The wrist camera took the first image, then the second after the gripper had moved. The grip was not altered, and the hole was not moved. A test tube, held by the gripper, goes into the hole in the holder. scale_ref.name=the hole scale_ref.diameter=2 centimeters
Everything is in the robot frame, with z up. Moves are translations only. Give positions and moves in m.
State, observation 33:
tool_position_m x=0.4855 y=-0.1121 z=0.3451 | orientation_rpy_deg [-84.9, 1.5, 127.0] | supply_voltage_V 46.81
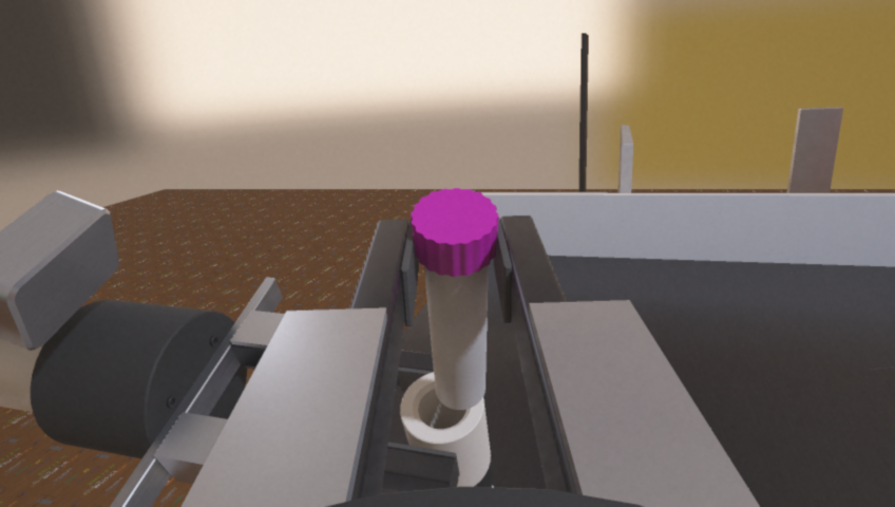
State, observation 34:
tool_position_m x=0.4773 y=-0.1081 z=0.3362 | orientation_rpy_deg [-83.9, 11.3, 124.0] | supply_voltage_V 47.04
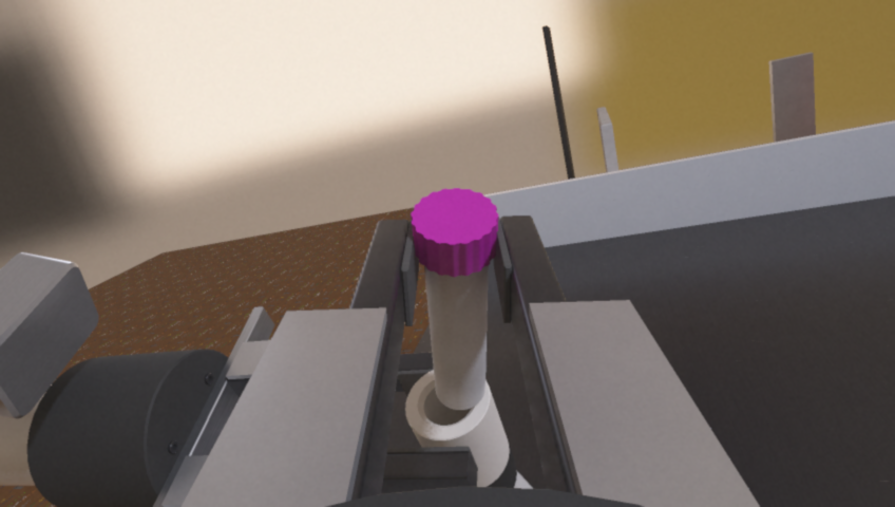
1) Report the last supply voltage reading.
47.04 V
